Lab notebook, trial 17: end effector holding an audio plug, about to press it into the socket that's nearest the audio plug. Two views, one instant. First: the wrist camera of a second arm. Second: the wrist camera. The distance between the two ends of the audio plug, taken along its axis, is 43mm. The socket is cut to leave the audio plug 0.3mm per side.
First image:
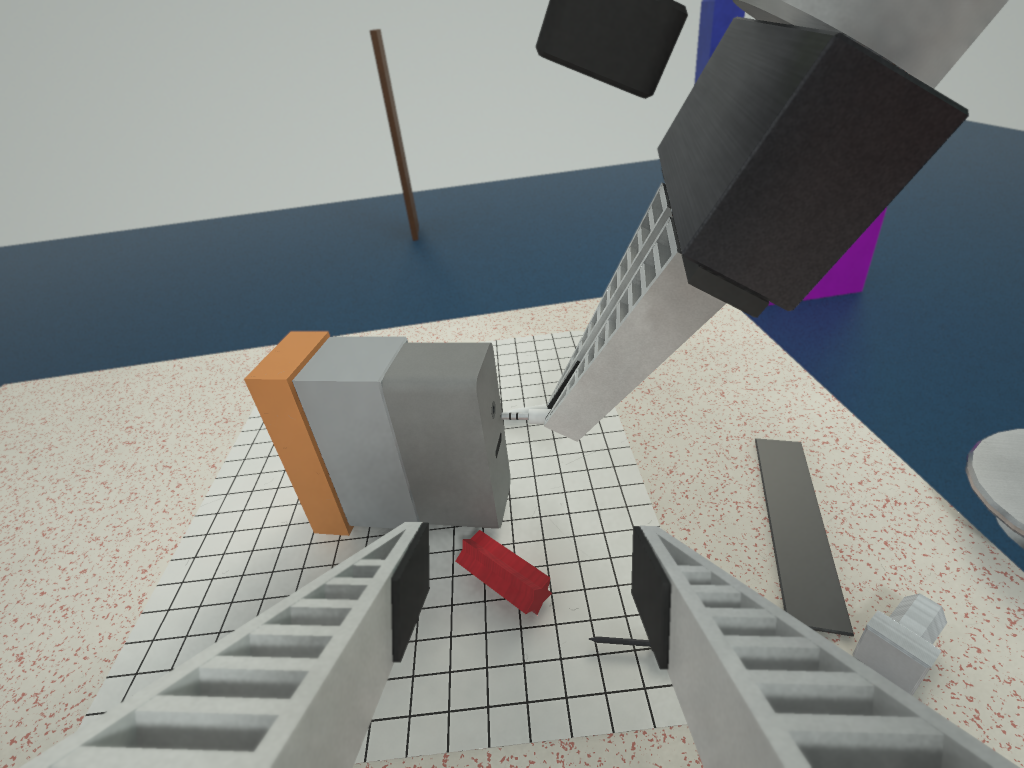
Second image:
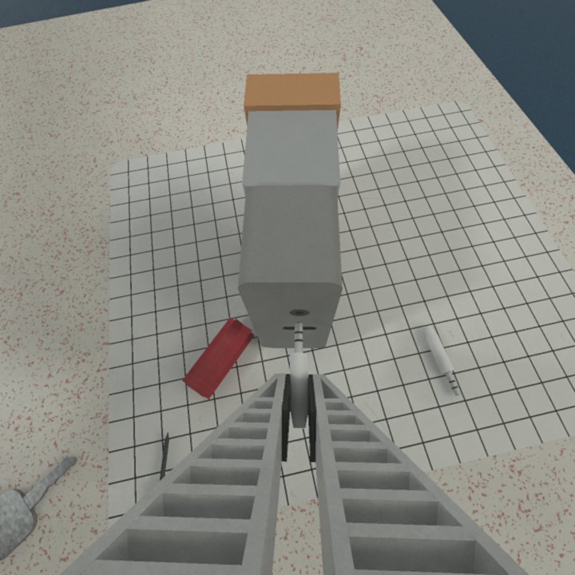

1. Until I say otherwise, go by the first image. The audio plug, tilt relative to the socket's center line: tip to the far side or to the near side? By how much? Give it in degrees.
0°
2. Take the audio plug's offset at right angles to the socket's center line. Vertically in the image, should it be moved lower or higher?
Higher
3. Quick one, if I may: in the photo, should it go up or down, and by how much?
Up, 3.0 mm
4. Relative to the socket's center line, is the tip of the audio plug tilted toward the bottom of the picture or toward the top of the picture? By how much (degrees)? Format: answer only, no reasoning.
Down, 1°
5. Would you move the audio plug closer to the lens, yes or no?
Yes
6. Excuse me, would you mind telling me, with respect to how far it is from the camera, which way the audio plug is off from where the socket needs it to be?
Too far from the camera
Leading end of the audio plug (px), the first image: (501, 416)
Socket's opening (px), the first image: (493, 409)
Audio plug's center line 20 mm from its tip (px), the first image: (541, 416)
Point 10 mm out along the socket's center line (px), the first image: (513, 410)
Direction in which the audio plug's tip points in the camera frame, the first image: [-0.98, 0.00, 0.18]
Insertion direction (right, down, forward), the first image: [-0.98, -0.01, 0.18]
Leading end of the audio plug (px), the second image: (298, 322)
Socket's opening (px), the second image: (299, 312)
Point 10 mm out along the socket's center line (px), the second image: (299, 335)
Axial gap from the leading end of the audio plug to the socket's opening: 0.35 cm
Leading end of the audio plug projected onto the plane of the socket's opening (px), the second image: (298, 315)
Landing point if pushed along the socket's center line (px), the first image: (494, 415)
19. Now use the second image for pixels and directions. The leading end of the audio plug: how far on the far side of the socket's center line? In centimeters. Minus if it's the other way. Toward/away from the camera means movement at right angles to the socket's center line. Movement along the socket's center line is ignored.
0.35
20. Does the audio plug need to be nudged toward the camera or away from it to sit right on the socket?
Toward it
